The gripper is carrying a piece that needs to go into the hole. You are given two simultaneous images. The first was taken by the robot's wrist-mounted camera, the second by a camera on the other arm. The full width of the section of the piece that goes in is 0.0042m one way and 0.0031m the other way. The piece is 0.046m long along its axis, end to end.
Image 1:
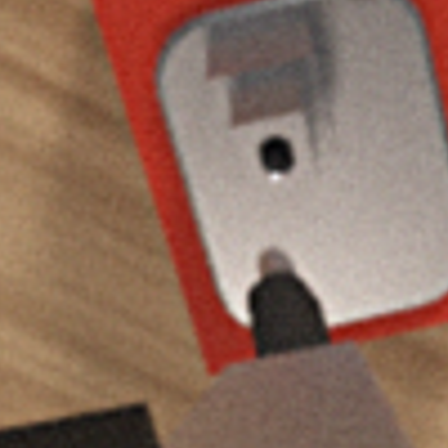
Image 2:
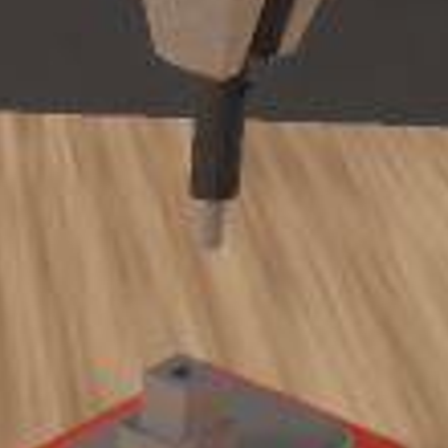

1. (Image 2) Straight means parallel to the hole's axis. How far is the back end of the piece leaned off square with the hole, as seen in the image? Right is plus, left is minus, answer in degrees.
-2°

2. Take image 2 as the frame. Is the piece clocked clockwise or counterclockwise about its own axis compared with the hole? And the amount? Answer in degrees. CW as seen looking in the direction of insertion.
Unclear from this view: probably between 8 degrees counterclockwise and 36 degrees counterclockwise. A closer look or another angle would help.

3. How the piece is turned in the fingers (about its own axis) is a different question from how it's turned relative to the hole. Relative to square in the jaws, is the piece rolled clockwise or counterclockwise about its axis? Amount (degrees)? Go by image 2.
Can't tell exactly from this view: probably between 13 degrees counterclockwise and 41 degrees counterclockwise. I'd look again from closer, or from another side.

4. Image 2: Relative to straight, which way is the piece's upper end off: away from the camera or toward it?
Its upper end is off away from the camera.
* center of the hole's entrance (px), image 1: [276, 155]
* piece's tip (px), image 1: [275, 264]
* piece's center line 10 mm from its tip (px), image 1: [287, 320]
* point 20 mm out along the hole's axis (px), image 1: [285, 252]
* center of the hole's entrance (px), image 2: [183, 371]
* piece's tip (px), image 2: [211, 244]
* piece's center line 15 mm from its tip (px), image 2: [217, 138]
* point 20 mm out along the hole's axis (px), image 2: [197, 239]
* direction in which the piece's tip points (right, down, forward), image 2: [-0.03, 0.92, 0.40]
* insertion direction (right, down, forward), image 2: [-0.06, 0.89, 0.46]
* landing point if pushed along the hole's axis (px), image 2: [197, 370]
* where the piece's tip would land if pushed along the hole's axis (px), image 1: [268, 171]
